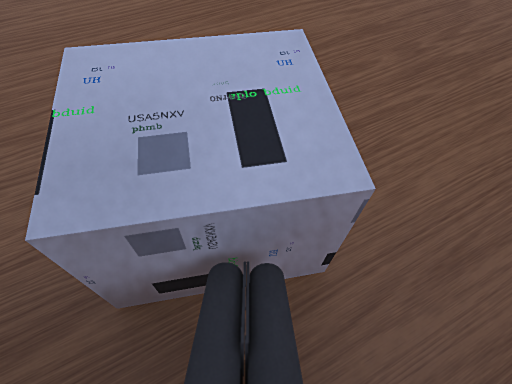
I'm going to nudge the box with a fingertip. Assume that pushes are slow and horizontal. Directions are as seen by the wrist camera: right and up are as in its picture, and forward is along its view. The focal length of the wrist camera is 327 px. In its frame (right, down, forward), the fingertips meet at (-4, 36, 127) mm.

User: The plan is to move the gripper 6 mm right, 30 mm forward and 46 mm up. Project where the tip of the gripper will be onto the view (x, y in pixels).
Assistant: (259, 172)

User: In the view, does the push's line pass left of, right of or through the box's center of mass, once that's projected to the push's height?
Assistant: Right of it

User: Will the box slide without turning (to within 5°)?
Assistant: No

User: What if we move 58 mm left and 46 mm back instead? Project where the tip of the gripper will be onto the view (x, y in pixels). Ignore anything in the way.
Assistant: (7, 337)

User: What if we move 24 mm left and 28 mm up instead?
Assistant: (185, 214)

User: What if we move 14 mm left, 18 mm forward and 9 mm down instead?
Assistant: (215, 292)

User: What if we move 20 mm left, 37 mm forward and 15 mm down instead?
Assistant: (208, 294)

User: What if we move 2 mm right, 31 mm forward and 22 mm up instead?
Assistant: (252, 220)

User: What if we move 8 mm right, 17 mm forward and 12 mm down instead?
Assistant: (264, 302)

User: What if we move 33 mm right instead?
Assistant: (330, 285)
